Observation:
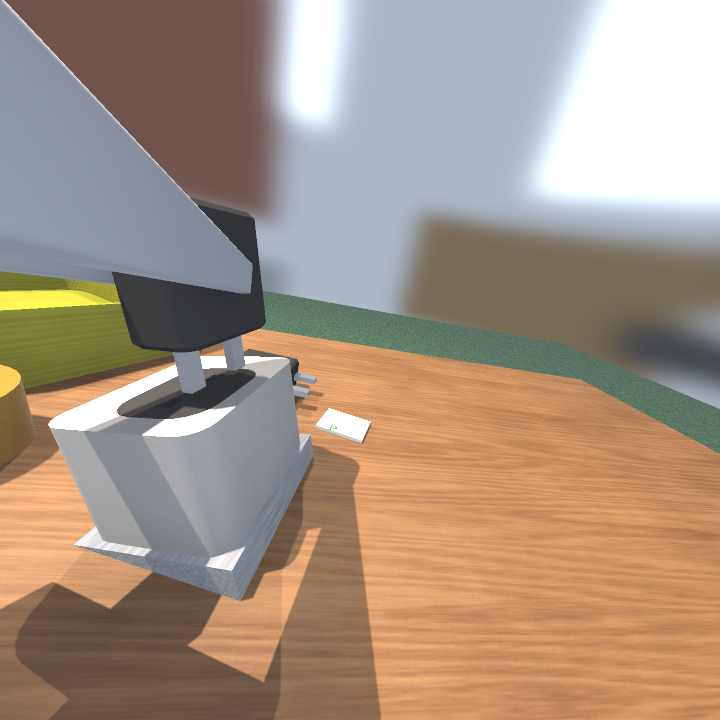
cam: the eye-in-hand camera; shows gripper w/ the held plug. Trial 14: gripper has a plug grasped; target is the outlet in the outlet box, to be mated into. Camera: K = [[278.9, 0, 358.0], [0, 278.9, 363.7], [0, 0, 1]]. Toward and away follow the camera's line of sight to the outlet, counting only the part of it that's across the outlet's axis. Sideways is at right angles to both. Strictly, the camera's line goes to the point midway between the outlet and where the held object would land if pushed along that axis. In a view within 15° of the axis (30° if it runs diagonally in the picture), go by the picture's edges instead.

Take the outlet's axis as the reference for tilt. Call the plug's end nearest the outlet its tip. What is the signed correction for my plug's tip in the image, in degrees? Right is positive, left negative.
2°

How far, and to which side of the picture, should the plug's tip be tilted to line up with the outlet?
2° to the right

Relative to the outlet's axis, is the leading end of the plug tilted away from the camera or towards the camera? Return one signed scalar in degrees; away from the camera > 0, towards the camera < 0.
1

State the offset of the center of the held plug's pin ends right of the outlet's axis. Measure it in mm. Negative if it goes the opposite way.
8.0

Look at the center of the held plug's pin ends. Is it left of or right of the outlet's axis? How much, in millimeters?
right, 8.0 mm

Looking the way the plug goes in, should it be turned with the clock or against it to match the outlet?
Against it

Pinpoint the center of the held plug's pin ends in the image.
(217, 378)

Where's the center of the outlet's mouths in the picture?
(195, 388)

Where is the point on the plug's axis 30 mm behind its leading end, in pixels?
(202, 297)

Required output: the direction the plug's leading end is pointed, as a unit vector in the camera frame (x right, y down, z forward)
[0.00, 0.94, 0.34]

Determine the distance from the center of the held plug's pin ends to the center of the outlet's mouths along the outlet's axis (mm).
2.6 mm

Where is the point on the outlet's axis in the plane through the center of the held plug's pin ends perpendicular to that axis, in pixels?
(193, 381)

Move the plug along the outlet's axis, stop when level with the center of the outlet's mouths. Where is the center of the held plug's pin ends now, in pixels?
(219, 384)

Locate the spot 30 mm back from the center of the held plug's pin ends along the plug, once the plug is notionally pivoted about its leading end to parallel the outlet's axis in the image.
(199, 297)
